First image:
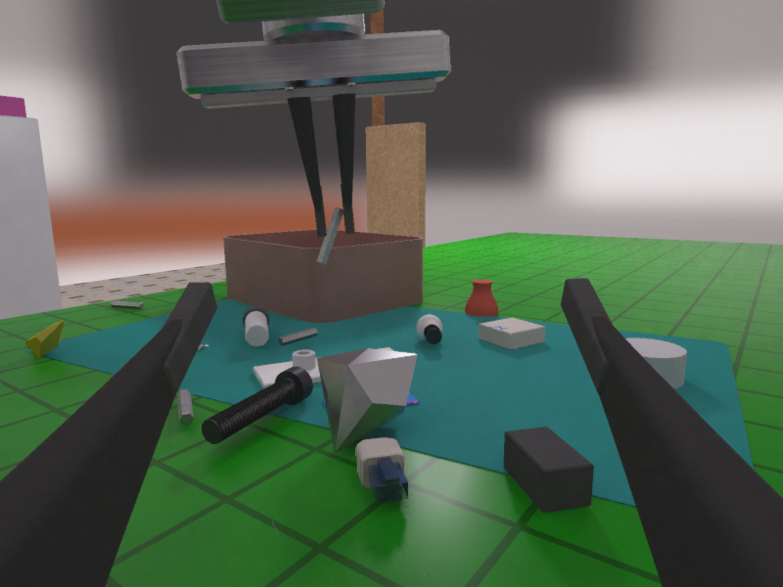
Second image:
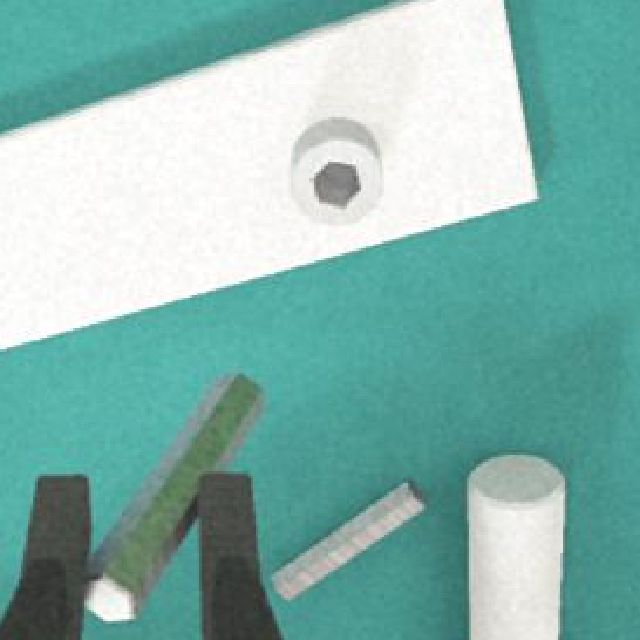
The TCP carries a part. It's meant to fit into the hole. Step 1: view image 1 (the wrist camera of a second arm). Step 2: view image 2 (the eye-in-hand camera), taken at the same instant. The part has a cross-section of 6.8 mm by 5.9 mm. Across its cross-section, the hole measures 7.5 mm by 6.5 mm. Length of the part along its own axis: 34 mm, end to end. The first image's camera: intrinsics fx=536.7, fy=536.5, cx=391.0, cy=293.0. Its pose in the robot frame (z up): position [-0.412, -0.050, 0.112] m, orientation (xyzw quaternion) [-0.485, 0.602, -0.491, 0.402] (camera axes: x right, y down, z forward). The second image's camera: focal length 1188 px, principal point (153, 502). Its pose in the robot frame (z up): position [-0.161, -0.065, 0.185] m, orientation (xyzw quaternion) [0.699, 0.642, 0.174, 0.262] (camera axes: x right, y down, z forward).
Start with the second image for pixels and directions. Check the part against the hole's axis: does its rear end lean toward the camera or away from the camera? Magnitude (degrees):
7° away

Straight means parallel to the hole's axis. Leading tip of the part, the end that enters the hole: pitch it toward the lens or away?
Away

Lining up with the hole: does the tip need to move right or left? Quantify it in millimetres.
13 mm right

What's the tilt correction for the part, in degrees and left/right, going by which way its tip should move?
21° left

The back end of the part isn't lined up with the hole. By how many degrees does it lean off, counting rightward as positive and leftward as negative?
-21°

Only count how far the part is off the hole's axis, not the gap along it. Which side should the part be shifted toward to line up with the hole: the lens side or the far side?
the lens side

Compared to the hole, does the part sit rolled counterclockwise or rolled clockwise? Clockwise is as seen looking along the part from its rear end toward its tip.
clockwise

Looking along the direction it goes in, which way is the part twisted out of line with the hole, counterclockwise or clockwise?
It's twisted 18° clockwise out of line.
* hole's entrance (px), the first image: (303, 352)
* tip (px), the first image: (321, 263)
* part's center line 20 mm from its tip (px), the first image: (331, 231)
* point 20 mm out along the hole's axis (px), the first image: (302, 321)
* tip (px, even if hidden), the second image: (240, 392)
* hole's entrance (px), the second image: (336, 184)
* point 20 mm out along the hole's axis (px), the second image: (341, 239)
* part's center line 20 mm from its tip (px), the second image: (167, 504)
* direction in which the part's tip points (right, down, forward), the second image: [0.43, -0.64, 0.64]
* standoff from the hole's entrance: 54 mm
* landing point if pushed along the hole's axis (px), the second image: (252, 207)
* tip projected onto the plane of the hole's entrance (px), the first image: (324, 350)
